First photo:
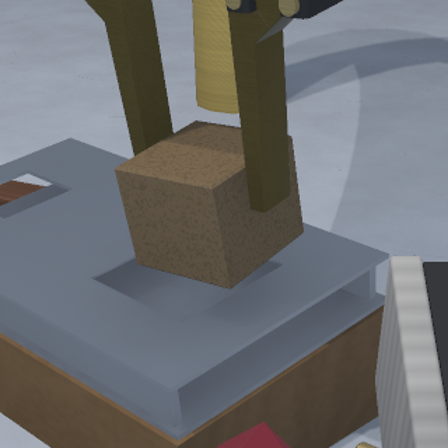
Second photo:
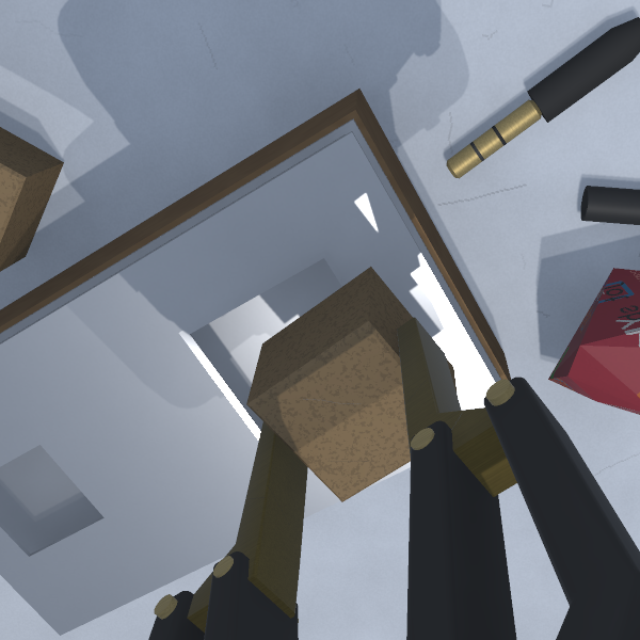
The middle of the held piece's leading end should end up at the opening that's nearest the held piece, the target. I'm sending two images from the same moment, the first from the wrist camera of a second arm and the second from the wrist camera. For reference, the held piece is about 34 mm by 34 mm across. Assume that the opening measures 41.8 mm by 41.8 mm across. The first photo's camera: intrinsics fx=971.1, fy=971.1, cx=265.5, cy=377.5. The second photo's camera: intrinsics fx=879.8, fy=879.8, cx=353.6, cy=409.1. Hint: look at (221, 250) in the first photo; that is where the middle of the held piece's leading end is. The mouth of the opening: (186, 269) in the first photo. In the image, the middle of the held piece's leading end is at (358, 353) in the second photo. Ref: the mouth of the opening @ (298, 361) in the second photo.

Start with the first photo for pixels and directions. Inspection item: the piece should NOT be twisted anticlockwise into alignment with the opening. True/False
True
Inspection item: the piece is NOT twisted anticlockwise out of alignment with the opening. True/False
False
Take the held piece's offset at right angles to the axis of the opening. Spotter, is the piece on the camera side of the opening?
Yes
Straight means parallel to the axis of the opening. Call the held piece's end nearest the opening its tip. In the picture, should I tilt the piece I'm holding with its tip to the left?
Yes
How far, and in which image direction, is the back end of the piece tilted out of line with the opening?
3.7° to the left
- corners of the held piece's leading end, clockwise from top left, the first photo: (142, 265), (213, 216), (300, 235), (230, 289)
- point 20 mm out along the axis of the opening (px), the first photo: (178, 208)
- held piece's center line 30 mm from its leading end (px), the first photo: (203, 151)
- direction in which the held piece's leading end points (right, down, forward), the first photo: [0.13, 0.81, 0.58]
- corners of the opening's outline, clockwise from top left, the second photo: (189, 335), (324, 259), (404, 386), (275, 452)
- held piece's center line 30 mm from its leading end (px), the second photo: (354, 418)
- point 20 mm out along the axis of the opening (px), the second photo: (292, 396)
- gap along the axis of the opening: 13 mm
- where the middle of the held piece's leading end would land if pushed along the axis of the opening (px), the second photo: (359, 333)
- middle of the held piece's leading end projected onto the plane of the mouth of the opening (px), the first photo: (225, 289)
